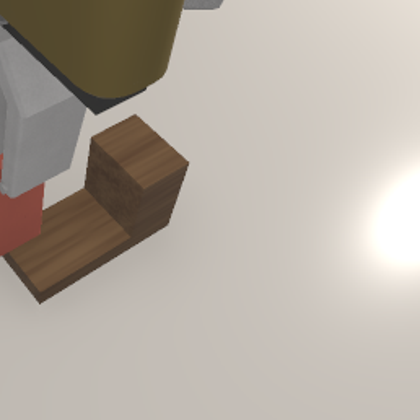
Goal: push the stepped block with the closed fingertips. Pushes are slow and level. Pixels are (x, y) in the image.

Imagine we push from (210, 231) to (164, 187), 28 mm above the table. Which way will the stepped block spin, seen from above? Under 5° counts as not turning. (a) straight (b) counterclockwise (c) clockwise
b
